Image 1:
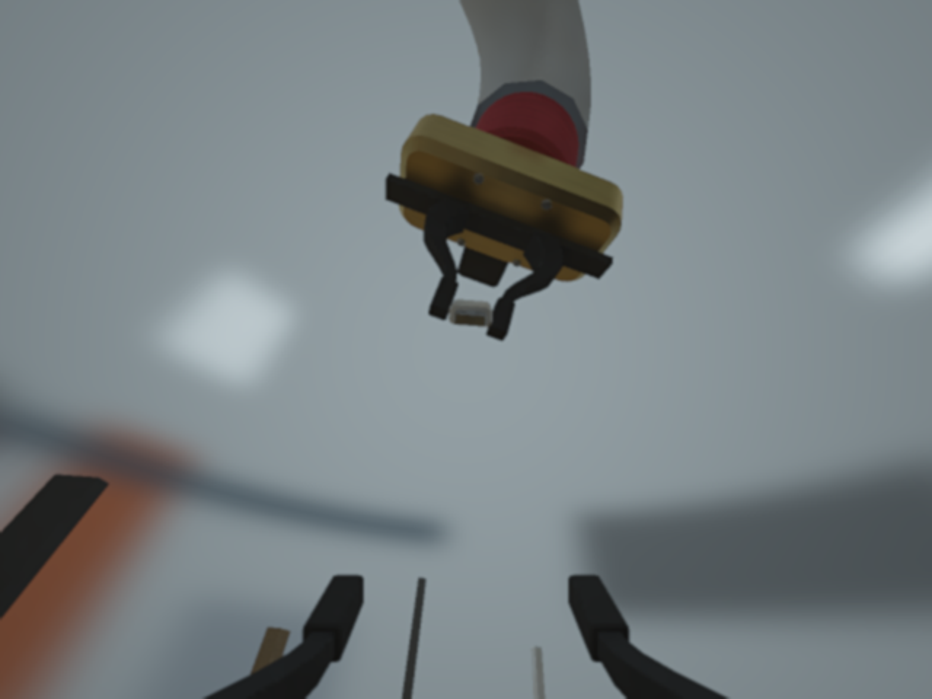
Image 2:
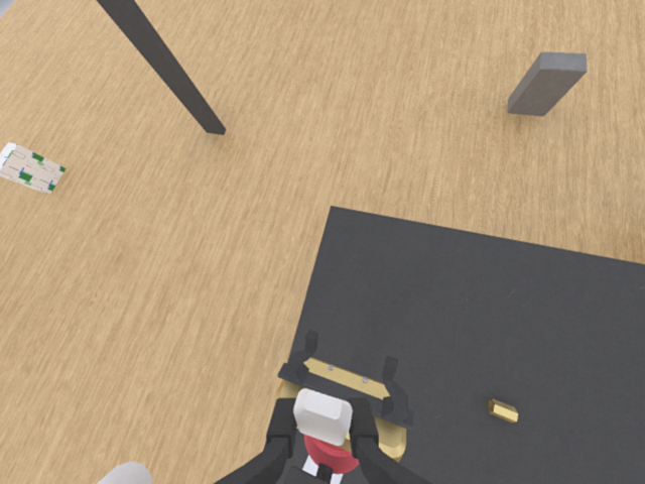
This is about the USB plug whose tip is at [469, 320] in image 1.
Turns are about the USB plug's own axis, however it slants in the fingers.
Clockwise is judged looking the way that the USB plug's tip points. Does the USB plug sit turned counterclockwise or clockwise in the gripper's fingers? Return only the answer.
clockwise
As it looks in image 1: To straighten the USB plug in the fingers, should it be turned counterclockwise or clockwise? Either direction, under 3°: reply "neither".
clockwise
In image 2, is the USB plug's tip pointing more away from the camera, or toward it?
away
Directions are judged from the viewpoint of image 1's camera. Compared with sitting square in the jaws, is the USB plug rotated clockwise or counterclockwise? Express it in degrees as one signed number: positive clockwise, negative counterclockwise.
-16
